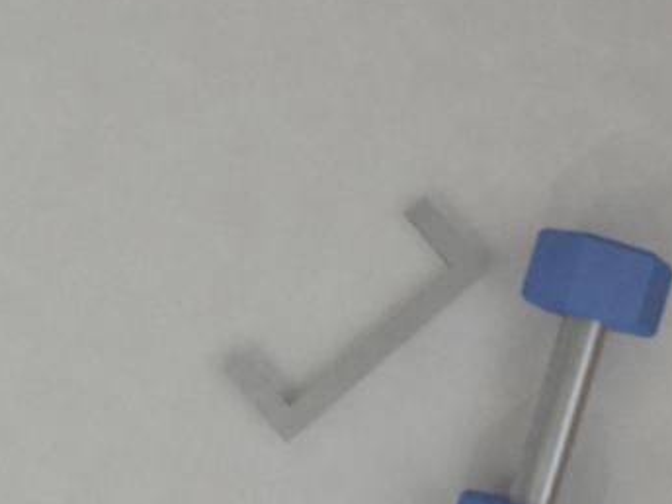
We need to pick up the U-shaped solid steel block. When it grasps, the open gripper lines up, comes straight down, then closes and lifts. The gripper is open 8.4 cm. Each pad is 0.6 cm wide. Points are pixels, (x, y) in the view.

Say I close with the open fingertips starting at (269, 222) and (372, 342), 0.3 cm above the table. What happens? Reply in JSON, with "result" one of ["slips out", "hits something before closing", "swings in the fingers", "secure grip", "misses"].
{"result": "hits something before closing"}
